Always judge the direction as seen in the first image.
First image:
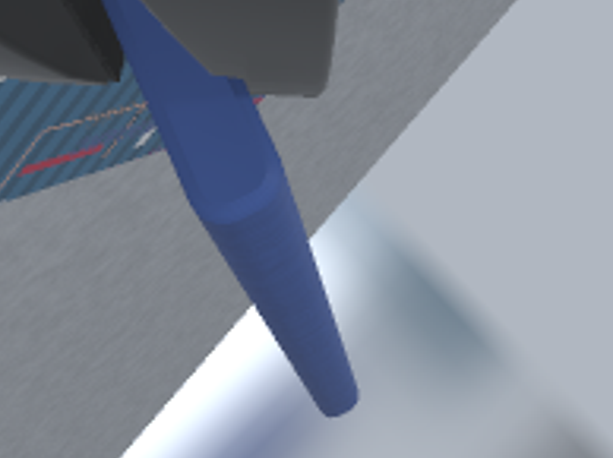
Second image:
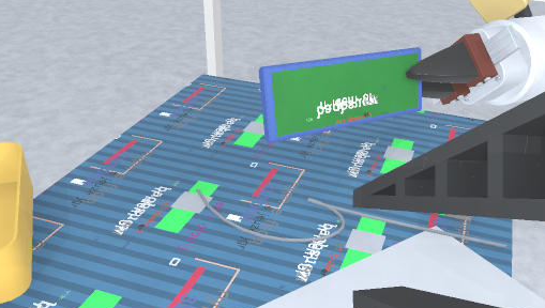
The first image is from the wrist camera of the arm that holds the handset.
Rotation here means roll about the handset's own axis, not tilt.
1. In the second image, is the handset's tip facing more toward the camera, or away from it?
toward
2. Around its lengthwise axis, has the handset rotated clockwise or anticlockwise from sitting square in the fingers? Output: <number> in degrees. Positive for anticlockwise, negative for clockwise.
31
